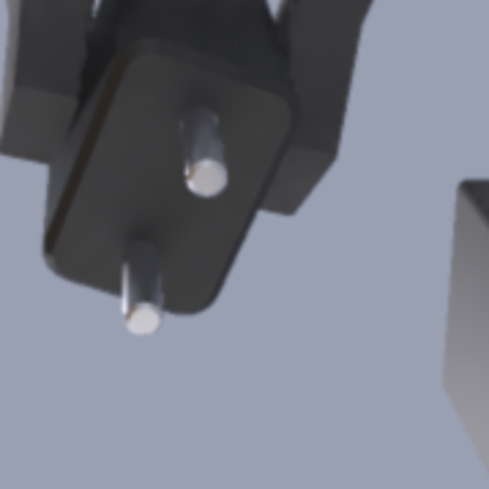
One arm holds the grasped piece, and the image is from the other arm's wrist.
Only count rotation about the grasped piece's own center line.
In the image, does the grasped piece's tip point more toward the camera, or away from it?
toward

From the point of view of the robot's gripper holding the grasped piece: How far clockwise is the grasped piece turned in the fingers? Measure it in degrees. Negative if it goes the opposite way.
-7

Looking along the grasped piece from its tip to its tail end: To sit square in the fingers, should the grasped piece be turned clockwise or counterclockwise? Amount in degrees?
7 degrees counterclockwise

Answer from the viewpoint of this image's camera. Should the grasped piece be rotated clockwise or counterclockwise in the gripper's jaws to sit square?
counterclockwise
